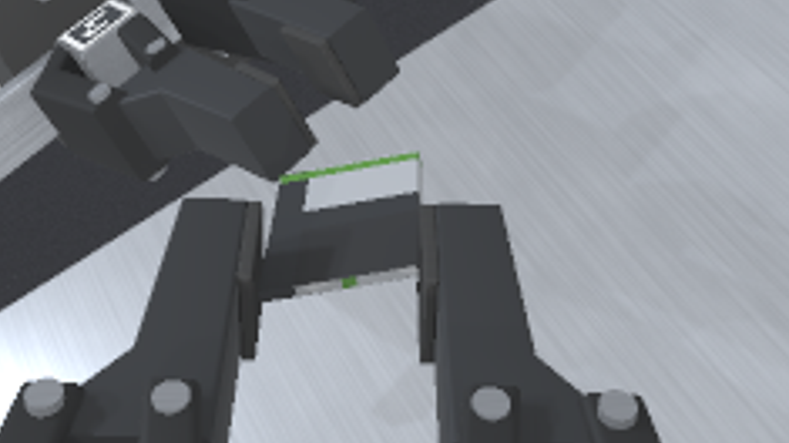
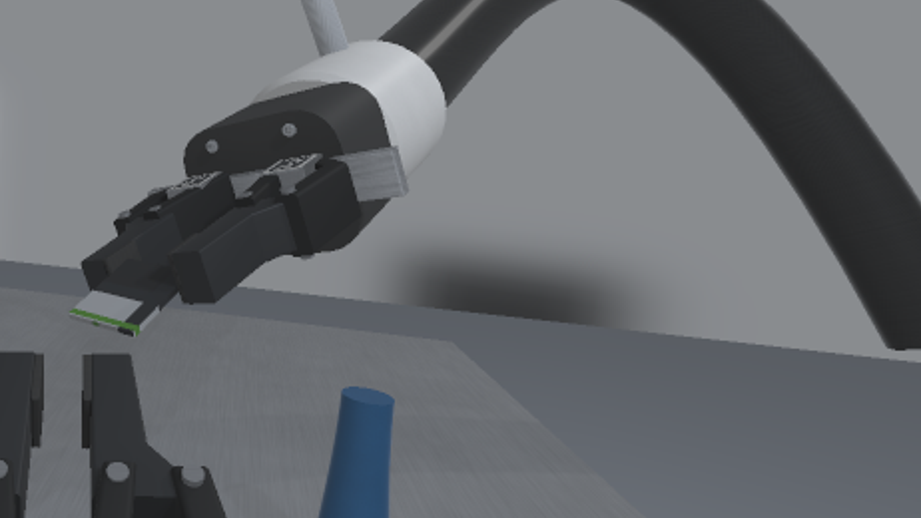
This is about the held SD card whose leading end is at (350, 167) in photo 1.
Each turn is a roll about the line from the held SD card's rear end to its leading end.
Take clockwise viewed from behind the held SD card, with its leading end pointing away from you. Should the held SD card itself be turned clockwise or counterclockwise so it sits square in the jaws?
Clockwise
